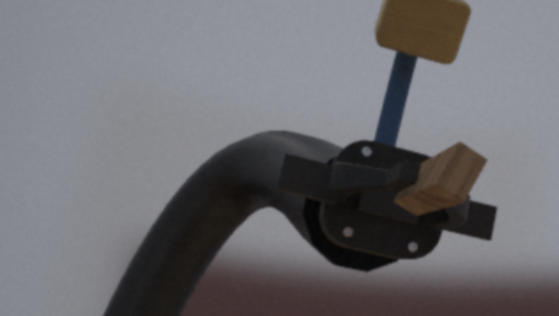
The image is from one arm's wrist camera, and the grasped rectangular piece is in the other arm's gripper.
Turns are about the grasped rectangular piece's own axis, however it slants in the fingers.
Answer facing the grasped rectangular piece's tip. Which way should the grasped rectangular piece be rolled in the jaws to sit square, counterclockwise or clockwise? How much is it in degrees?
19 degrees counterclockwise
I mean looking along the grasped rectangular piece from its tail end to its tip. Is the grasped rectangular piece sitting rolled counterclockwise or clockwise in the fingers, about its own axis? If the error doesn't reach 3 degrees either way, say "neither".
counterclockwise
